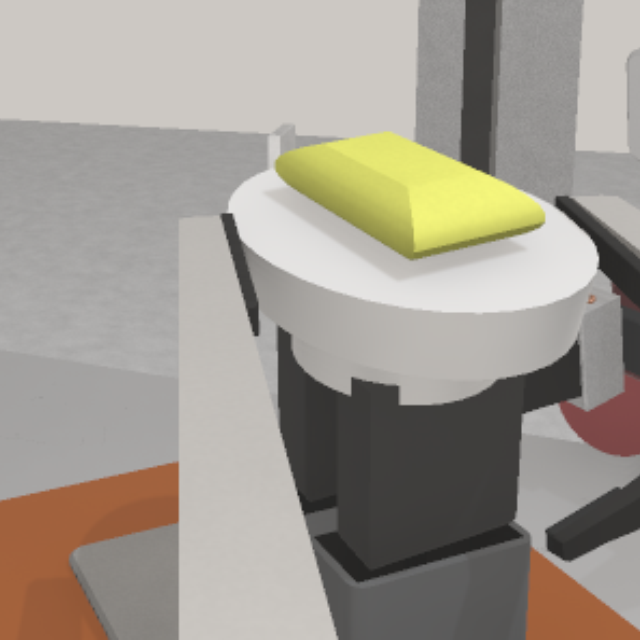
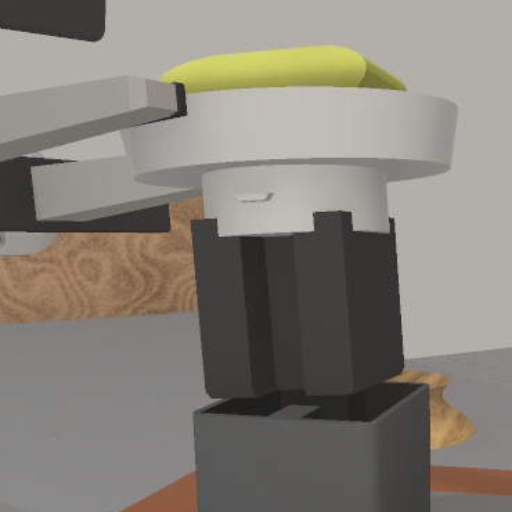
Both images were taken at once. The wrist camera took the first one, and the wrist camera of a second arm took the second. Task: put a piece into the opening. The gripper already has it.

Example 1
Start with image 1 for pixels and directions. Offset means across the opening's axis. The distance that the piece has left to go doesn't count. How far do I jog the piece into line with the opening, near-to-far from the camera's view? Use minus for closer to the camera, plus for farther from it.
+1 mm

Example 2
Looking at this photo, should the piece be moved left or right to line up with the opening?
It should be moved left.

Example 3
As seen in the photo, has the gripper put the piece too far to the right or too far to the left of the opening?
It has put it too far to the right.

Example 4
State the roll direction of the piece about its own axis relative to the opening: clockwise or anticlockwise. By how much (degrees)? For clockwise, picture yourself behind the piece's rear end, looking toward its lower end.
0.0°

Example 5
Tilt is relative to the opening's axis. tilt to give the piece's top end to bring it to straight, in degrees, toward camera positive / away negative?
-5.9°

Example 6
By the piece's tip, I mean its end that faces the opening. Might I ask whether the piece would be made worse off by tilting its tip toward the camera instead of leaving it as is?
No

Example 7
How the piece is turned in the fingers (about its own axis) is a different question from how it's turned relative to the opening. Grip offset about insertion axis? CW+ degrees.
-20.6°

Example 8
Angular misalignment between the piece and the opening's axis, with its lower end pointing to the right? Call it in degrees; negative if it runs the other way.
0.3
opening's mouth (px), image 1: (384, 506)
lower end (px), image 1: (392, 497)
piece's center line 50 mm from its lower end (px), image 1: (397, 202)
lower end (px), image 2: (312, 385)
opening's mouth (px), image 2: (320, 397)
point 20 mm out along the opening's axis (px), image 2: (317, 285)
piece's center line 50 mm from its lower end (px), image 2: (290, 98)
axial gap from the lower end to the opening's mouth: 2 mm
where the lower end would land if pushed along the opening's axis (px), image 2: (312, 397)
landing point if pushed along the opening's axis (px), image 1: (391, 510)
